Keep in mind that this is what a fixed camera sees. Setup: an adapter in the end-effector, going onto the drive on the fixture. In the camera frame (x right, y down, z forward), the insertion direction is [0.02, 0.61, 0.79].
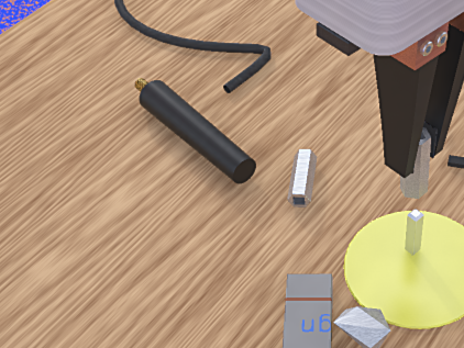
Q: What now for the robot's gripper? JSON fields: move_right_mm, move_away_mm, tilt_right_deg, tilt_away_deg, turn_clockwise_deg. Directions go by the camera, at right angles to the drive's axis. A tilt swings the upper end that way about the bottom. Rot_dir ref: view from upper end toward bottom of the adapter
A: {"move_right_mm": 2.0, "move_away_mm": 2.5, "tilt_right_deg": 1, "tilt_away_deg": -2, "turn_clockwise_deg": -28}

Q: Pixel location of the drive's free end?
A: (415, 213)

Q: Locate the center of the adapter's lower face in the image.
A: (413, 189)

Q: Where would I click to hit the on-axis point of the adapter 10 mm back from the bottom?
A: (414, 175)

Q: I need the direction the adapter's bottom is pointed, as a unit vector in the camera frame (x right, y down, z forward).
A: [0.04, 0.65, 0.76]

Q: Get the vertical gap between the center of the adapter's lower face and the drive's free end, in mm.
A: 20

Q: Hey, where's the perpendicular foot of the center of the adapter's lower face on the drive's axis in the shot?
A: (418, 186)

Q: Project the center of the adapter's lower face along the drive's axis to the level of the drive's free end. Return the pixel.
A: (411, 216)
